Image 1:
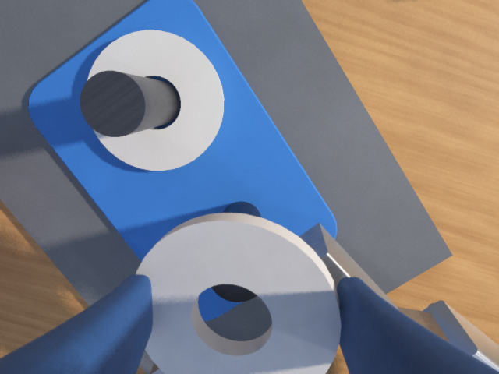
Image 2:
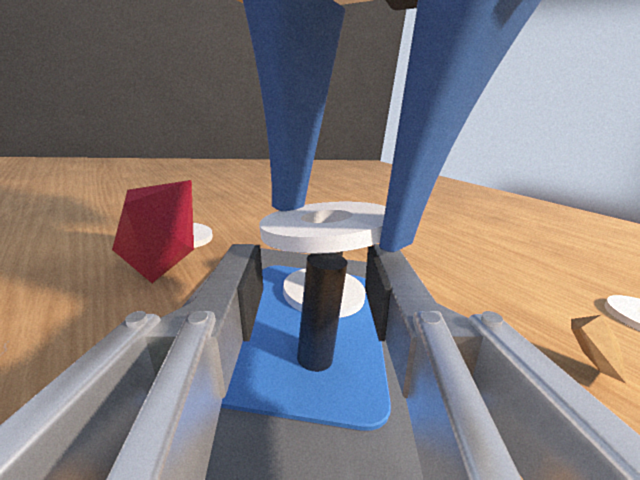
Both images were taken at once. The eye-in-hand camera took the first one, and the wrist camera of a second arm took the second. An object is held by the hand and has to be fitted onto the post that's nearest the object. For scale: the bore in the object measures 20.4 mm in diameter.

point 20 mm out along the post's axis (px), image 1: (235, 311)
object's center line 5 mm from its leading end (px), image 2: (326, 217)
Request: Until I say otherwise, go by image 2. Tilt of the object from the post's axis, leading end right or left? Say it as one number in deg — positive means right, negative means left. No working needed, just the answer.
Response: 11
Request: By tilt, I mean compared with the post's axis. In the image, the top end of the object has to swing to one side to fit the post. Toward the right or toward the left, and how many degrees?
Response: Toward the right, 11°
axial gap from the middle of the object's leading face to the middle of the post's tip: 14 mm
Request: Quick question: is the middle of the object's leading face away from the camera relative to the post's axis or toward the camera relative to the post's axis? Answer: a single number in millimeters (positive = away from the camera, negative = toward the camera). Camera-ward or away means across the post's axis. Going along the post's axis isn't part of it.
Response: -2
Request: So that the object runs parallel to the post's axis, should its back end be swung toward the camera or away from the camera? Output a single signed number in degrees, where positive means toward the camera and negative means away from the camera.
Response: 3
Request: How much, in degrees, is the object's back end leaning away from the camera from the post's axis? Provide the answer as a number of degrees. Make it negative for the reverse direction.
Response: 3
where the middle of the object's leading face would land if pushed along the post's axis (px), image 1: (237, 282)
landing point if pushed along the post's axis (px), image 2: (323, 261)
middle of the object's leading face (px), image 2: (327, 229)
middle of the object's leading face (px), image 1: (235, 307)
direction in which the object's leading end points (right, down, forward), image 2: [0.08, 0.95, 0.31]
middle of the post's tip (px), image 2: (327, 260)
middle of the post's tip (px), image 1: (237, 275)
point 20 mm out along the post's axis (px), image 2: (332, 214)
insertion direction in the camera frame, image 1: [0.00, -0.22, 0.98]
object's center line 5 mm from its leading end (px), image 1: (231, 319)
